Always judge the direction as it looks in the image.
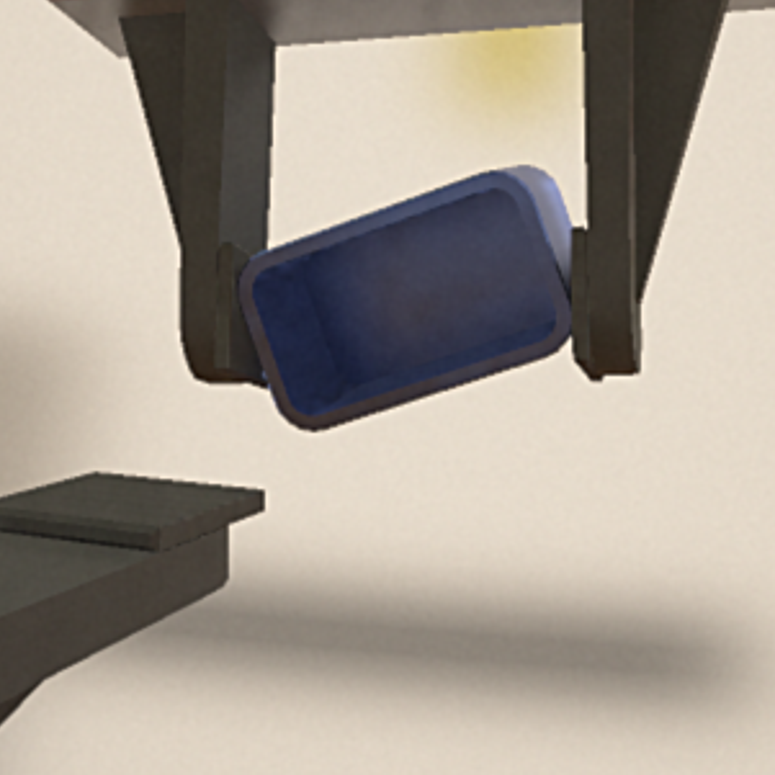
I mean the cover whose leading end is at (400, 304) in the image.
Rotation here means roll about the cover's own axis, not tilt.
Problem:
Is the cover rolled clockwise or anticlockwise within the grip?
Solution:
anticlockwise
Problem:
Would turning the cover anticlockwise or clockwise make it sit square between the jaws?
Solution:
clockwise
